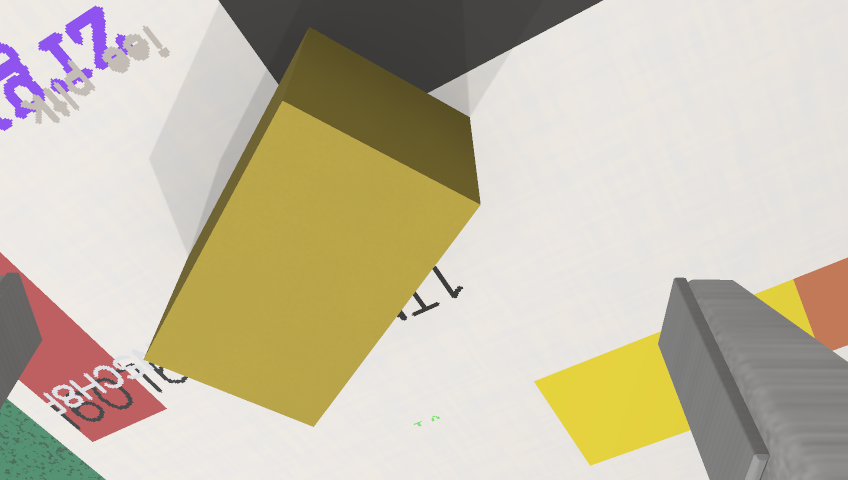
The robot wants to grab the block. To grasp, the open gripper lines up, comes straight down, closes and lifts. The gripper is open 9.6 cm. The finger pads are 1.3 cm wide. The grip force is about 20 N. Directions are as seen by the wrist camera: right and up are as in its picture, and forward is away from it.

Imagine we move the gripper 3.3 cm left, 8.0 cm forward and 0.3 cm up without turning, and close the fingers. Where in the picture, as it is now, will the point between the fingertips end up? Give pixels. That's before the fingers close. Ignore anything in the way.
(251, 267)

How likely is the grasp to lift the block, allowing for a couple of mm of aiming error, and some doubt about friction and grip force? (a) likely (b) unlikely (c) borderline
a

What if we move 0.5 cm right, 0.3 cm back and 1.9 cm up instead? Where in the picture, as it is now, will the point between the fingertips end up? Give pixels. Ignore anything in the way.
(383, 184)

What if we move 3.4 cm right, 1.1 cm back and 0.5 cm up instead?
(590, 280)
